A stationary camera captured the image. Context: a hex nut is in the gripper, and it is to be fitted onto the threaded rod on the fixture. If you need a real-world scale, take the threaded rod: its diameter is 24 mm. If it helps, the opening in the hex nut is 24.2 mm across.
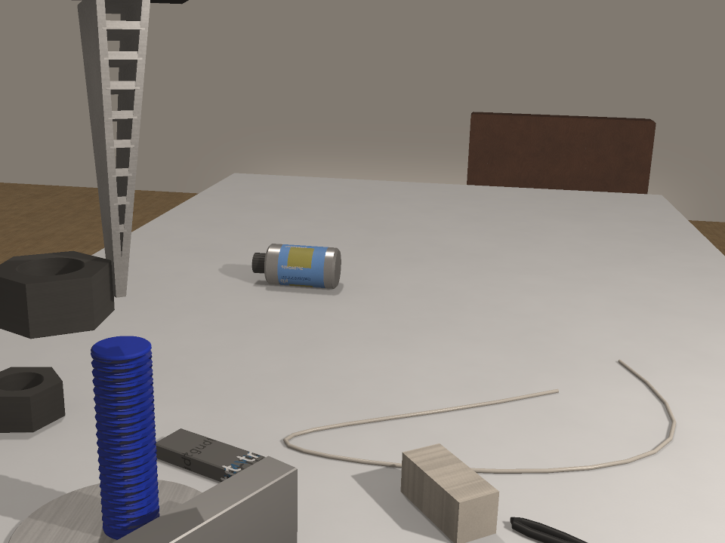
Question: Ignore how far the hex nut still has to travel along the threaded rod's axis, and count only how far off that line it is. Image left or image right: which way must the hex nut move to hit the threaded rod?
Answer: Image right
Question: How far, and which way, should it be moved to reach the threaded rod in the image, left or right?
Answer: 23.6 mm right
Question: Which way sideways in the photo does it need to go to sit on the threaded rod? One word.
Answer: right
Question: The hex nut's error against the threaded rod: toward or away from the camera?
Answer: Toward
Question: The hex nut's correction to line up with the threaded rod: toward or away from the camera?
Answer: Away
